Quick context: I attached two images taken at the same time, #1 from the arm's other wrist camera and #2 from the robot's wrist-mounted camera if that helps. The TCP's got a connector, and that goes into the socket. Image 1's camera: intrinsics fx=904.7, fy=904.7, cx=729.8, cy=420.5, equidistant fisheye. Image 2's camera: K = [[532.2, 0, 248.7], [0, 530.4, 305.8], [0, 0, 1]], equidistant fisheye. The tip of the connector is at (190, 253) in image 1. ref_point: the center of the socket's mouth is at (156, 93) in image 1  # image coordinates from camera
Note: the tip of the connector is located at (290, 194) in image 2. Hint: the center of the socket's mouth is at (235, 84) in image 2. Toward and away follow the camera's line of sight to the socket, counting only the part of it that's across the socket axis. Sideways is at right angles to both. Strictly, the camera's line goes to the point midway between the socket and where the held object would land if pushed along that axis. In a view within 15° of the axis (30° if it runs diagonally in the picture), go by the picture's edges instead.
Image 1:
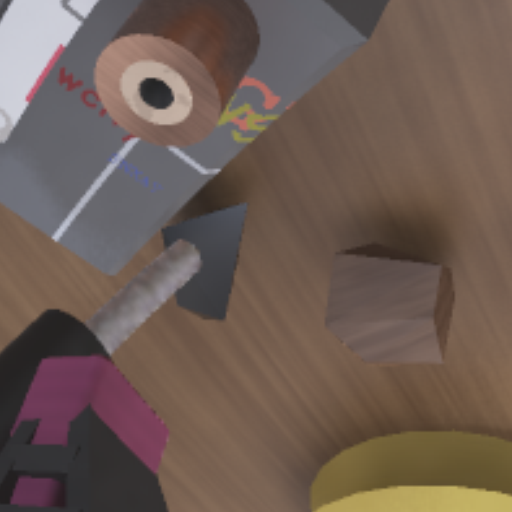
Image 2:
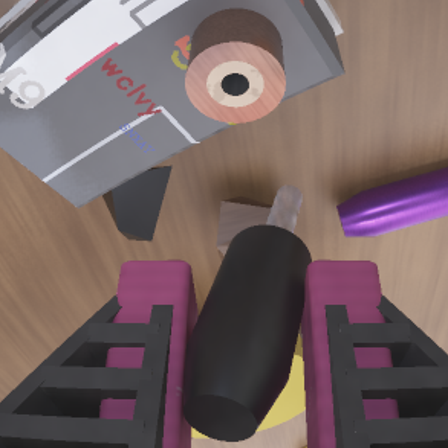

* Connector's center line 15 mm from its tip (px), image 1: (98, 338)
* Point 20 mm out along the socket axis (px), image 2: (232, 164)
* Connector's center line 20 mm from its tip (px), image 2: (266, 270)
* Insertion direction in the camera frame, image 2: [0.00, -0.85, 0.53]
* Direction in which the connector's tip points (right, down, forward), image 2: [0.21, -0.64, 0.74]
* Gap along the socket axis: 17.4 mm
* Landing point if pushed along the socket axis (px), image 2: (285, 125)
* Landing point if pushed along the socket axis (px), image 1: (244, 141)
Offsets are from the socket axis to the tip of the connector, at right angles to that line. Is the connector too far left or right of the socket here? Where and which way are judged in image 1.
right
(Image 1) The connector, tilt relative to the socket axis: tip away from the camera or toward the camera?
Away
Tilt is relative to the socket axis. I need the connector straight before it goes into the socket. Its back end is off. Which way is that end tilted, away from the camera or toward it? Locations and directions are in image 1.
Toward the camera.
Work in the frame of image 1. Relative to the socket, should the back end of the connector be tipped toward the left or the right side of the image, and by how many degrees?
Toward the right side, 20.4 degrees
